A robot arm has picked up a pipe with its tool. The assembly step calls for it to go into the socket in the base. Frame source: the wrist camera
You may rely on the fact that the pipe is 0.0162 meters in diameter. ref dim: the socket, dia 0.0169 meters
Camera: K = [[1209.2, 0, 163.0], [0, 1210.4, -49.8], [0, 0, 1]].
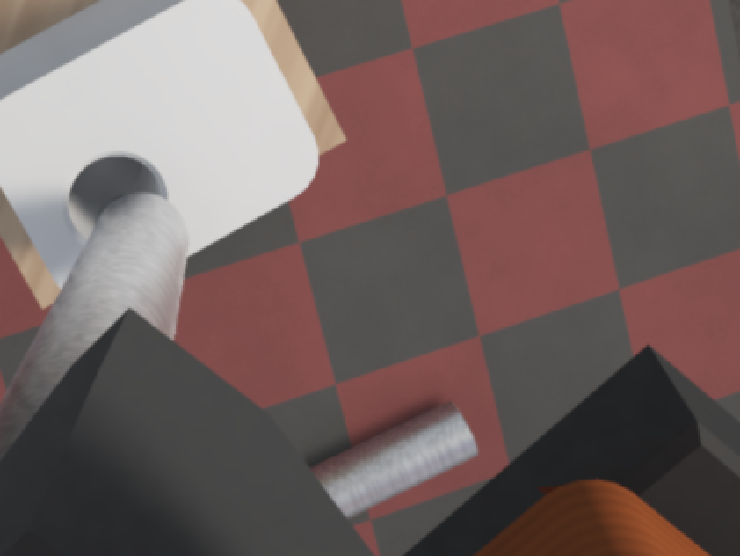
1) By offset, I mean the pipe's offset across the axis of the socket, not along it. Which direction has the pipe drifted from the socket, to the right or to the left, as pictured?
It has drifted to the right.

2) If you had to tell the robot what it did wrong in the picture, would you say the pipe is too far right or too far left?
I'd say it's too far right.

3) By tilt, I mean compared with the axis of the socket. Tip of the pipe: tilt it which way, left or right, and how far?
8.7° to the left

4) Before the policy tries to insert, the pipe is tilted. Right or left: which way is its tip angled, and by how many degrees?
Right, 8.7 degrees

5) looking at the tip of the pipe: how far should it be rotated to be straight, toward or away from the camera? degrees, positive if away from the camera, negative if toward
-12.0°

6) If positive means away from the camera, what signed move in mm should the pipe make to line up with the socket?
-3.5 mm

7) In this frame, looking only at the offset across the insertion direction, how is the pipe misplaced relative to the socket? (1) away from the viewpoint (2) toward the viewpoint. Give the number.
1

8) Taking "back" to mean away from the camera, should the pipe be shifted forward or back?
forward
